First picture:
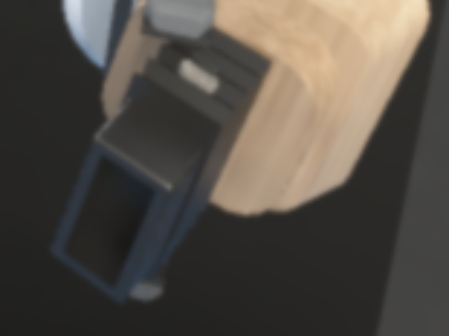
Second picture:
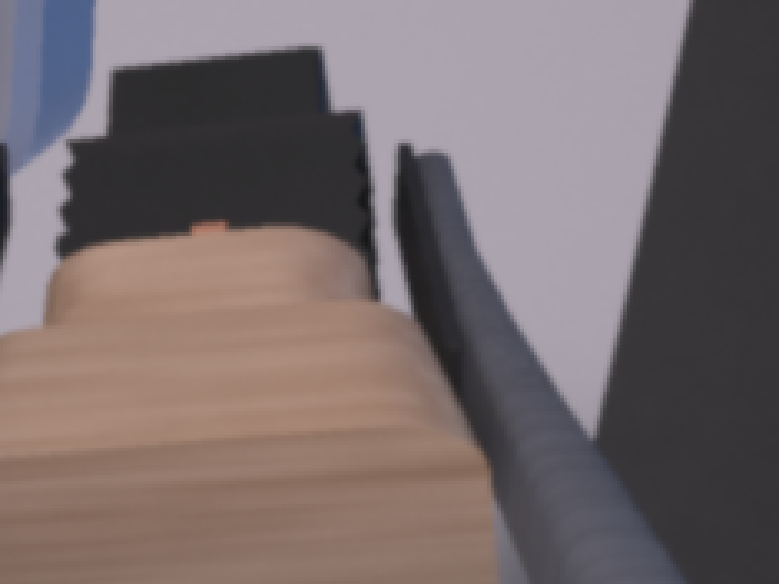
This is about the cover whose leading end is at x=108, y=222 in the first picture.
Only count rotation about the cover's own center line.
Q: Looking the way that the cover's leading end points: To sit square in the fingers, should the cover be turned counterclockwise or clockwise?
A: clockwise
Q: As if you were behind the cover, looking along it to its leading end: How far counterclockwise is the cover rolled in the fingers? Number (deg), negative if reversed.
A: 10
